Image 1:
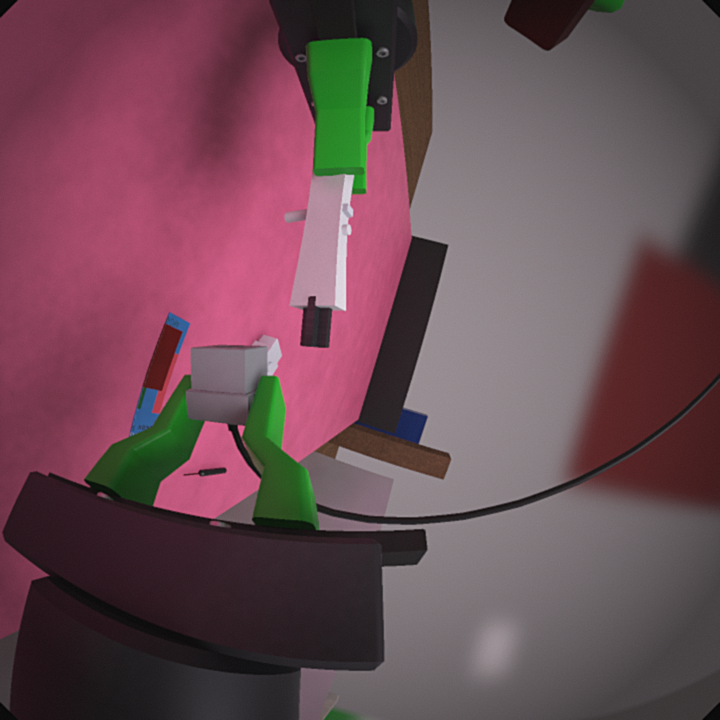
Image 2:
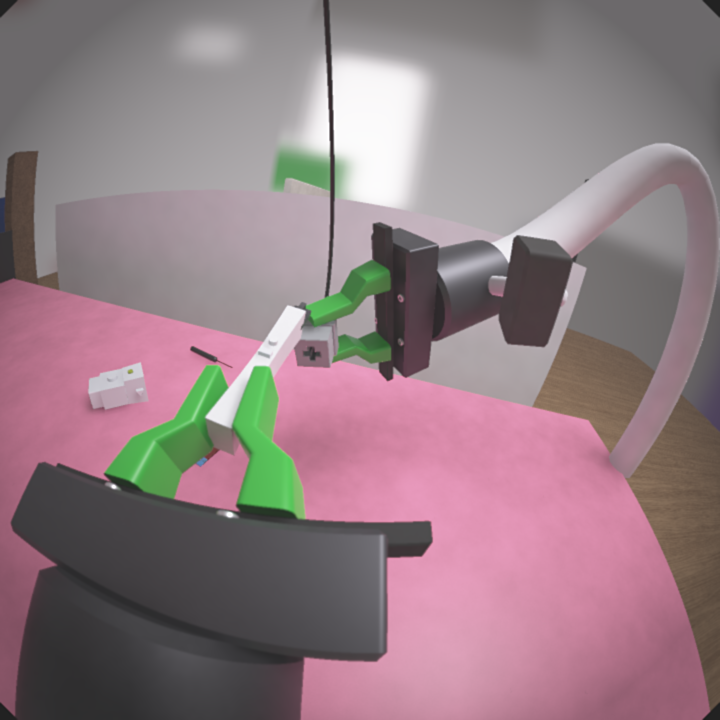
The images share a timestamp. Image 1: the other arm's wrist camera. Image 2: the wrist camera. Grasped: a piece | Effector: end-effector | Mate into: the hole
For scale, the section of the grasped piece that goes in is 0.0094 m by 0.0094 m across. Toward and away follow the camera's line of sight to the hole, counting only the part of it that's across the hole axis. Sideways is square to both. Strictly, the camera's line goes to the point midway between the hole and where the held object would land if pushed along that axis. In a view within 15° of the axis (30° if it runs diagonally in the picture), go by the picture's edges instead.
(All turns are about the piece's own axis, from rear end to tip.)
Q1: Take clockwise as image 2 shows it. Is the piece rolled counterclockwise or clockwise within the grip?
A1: clockwise
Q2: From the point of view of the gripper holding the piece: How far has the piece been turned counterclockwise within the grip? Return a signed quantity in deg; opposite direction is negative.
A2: -16
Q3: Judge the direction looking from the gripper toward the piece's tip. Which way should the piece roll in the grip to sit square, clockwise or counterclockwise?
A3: counterclockwise
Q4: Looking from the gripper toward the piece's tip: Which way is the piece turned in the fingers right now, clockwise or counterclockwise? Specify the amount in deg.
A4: clockwise, 16 degrees
